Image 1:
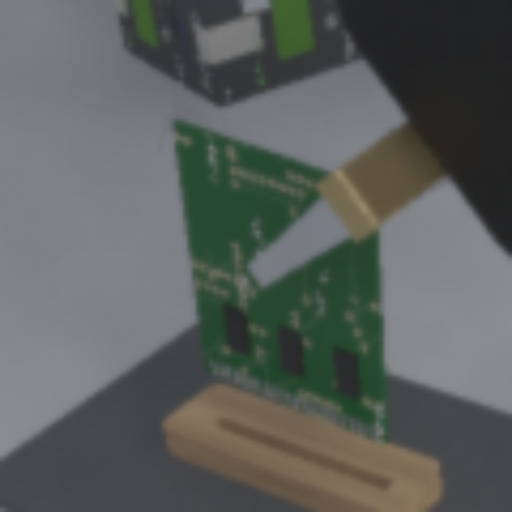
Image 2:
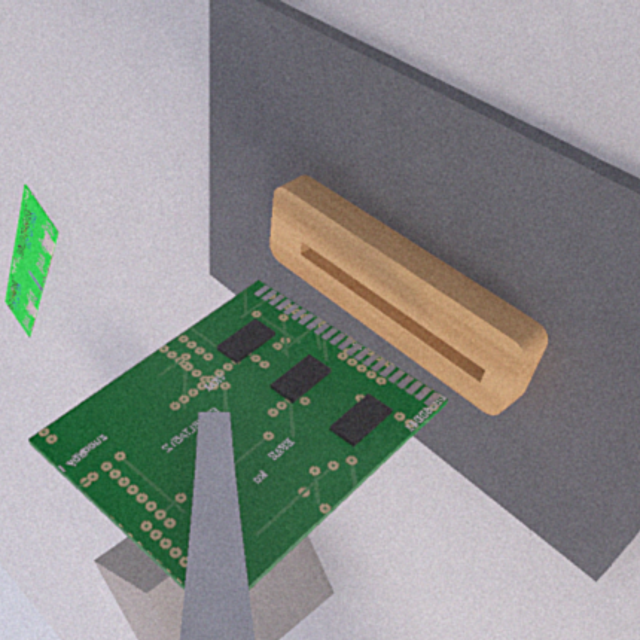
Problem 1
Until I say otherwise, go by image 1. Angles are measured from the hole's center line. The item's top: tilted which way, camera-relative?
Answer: Toward the camera.

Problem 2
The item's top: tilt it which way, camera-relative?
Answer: Away from the camera.

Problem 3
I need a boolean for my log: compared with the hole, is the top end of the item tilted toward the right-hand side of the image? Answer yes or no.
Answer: yes

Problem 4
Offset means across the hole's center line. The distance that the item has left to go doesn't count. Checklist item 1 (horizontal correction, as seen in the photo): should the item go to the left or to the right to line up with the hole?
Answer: Left
